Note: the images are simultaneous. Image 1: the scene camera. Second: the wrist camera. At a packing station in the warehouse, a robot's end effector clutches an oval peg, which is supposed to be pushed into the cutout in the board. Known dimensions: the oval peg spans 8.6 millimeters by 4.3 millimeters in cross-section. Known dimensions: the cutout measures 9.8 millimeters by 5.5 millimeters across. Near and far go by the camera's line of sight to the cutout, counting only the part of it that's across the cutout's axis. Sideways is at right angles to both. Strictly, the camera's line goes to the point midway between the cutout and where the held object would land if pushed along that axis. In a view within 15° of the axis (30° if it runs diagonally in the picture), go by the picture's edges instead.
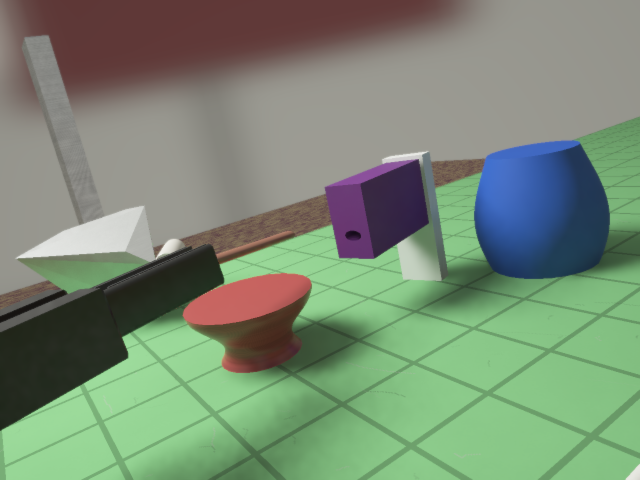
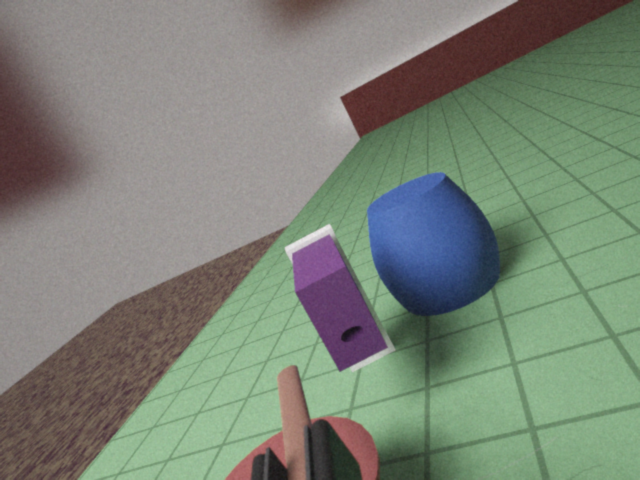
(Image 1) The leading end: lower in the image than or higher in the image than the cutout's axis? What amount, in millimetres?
higher, 15 mm

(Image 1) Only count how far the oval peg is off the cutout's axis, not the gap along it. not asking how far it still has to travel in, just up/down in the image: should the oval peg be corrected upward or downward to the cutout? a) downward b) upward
a

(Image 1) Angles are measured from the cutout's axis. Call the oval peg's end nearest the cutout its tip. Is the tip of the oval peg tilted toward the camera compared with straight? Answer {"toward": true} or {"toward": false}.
{"toward": false}

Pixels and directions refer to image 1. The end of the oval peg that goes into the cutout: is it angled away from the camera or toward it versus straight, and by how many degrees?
Away from the camera, 8°

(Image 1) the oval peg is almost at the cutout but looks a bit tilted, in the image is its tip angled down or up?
its tip is angled down.

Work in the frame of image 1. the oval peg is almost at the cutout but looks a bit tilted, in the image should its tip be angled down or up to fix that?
its tip should be angled up.

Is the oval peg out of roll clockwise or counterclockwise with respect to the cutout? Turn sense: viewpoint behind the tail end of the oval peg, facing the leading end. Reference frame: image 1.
counterclockwise

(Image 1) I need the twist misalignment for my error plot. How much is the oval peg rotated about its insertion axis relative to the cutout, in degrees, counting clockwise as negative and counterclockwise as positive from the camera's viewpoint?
5°

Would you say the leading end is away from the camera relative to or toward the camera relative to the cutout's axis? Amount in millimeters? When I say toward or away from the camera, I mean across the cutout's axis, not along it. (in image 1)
away, 22 mm

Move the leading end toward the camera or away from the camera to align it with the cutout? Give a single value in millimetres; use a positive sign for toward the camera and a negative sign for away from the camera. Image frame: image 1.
22
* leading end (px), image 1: (288, 235)
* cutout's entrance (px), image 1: (353, 235)
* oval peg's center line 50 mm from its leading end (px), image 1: (220, 258)
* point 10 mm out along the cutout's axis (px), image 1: (341, 241)
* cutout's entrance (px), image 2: (352, 334)
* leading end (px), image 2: (287, 373)
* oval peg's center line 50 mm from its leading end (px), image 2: (299, 442)
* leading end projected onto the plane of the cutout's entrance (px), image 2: (286, 349)
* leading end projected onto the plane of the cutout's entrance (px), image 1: (311, 224)

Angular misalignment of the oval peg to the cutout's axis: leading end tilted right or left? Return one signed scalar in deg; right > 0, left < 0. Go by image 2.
-4

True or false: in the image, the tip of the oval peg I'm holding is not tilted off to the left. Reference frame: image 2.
False
